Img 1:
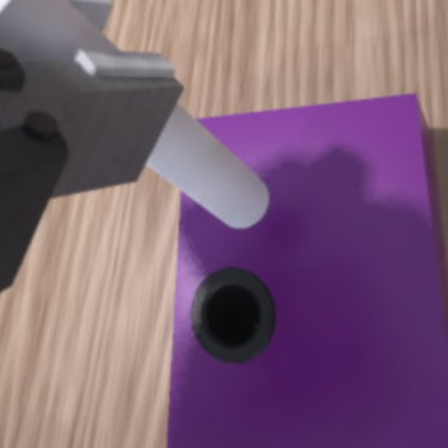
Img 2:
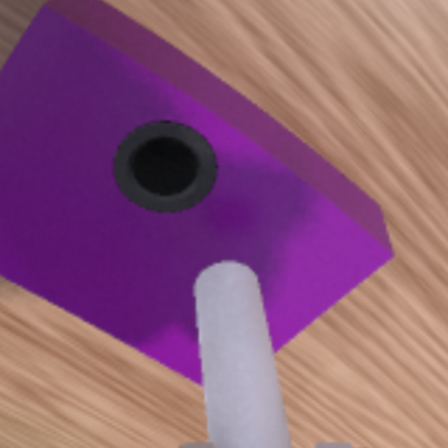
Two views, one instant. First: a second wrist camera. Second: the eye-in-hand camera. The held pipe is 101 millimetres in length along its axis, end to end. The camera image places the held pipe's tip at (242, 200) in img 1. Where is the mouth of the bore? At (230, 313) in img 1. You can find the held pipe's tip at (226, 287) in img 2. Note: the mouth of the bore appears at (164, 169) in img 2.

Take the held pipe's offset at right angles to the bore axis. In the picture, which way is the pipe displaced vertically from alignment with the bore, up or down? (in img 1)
Up

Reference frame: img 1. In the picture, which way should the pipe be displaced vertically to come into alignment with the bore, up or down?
Down

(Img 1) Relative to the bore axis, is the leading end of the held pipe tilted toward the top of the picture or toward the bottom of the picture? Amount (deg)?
down, 3°

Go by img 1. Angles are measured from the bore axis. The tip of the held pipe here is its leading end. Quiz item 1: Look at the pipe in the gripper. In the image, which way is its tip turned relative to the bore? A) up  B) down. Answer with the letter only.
B

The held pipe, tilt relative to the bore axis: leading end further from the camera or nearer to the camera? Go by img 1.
nearer

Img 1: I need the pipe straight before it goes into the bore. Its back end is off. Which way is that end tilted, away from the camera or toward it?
Away from the camera.
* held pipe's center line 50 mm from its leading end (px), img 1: (145, 120)
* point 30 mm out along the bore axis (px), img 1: (185, 297)
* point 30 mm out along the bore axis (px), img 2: (148, 232)
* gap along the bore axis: 16 mm
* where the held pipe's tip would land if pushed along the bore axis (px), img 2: (228, 252)
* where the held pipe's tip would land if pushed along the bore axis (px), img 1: (262, 215)
